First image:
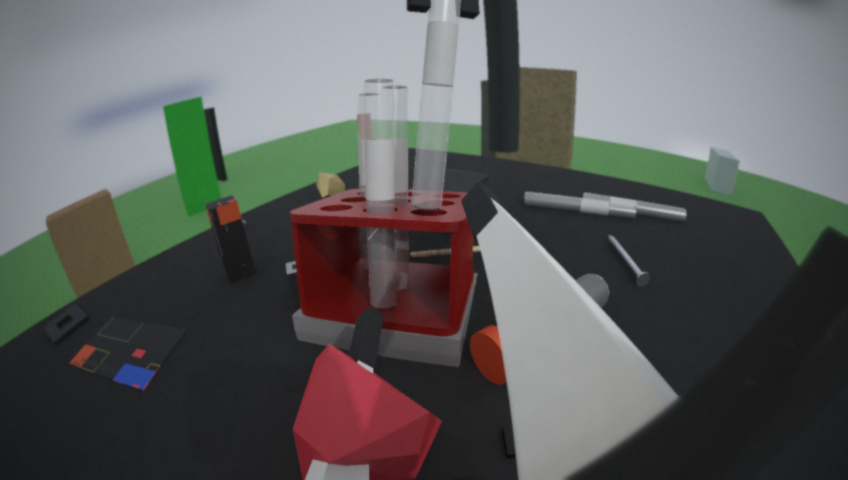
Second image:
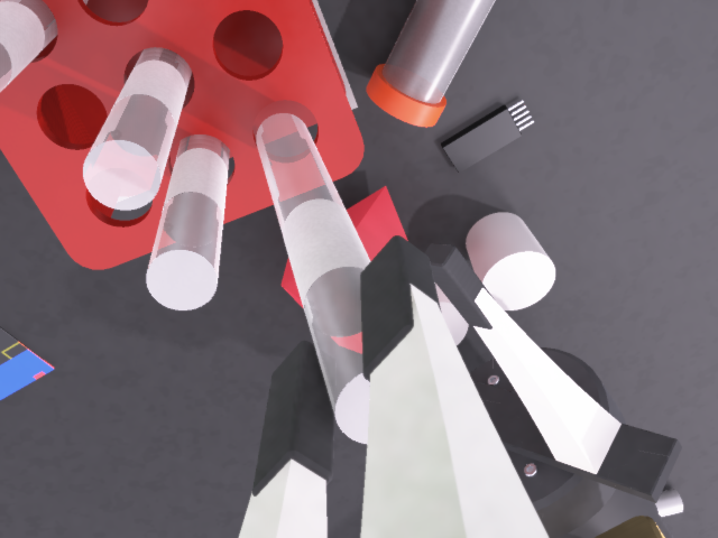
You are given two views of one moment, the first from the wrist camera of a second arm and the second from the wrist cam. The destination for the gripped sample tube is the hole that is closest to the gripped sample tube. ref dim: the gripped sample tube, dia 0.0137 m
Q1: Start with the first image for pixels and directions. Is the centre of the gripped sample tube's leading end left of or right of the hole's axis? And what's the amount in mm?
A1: left, 1 mm
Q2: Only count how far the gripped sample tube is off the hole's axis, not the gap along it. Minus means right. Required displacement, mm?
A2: -1 mm
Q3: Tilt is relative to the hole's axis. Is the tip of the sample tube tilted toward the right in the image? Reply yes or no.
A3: no
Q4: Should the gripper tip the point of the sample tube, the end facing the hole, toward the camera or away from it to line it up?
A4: Toward the camera
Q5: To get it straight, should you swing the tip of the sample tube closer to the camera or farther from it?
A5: closer
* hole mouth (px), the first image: (428, 212)
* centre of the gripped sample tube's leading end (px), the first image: (426, 206)
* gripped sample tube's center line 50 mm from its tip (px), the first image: (436, 97)
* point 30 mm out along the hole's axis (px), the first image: (429, 147)
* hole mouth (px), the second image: (285, 132)
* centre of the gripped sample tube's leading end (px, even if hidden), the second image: (282, 137)
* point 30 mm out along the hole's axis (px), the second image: (289, 175)
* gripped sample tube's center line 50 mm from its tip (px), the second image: (312, 218)
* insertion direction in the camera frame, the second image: [-0.11, -0.48, 0.87]
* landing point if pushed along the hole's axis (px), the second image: (282, 134)
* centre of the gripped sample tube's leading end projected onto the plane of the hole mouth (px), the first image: (426, 212)
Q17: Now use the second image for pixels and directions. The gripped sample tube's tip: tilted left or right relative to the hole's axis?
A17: left
